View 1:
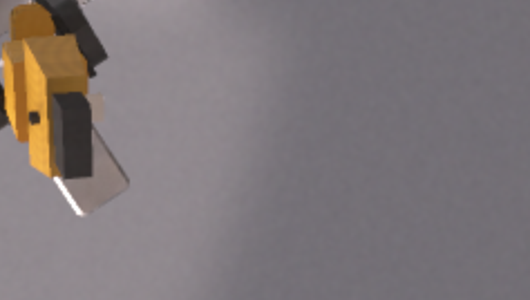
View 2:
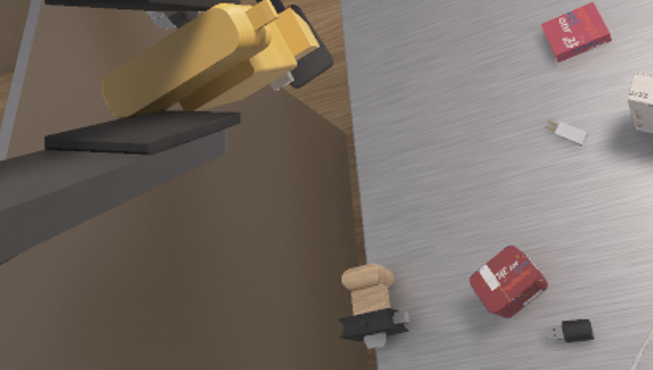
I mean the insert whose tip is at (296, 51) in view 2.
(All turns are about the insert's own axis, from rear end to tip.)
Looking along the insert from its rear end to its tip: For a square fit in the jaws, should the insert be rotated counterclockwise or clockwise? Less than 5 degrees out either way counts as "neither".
Clockwise

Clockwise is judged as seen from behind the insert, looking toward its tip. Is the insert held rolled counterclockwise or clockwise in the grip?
Counterclockwise

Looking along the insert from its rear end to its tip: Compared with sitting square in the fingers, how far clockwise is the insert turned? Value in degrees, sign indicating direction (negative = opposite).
-30
